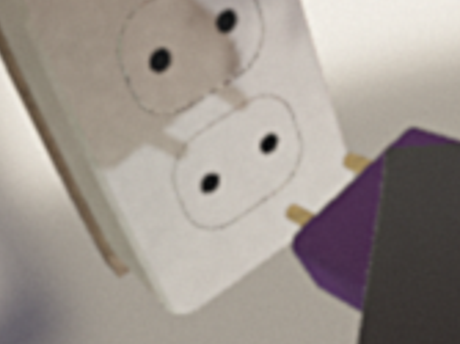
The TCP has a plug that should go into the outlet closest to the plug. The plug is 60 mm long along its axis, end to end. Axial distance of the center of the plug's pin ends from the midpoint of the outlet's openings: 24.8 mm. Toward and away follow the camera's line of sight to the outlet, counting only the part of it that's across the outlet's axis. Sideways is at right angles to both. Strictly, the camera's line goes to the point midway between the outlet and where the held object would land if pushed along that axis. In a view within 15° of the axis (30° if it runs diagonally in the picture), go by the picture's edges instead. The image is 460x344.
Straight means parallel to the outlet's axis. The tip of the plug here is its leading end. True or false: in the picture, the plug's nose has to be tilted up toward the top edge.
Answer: True
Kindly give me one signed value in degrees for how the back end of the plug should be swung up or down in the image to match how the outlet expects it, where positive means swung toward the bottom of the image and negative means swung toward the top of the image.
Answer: +5°
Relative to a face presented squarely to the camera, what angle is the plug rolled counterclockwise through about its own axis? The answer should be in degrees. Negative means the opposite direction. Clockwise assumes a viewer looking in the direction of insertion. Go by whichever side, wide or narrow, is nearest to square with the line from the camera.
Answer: -28
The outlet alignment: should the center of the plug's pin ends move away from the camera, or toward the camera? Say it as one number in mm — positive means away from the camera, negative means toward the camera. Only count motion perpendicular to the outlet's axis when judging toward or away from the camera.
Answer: -3.3
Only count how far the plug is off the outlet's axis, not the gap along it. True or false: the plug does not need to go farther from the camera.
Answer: True
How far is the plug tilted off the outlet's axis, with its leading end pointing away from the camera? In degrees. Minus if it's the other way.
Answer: 10
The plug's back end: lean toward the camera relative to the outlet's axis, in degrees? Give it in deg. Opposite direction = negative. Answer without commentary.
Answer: 10
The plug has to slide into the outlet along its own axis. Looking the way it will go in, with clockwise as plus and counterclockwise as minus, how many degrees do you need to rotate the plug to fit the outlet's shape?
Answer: +8°
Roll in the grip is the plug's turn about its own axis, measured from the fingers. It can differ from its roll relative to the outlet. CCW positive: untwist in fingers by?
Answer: -16°
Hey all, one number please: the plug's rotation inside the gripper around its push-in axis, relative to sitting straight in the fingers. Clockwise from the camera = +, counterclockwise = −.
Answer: -16°
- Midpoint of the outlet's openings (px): (240, 163)
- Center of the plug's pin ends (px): (320, 185)
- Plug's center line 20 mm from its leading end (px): (369, 207)
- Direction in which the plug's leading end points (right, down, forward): [-0.62, -0.12, 0.78]
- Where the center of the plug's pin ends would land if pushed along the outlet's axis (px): (262, 147)
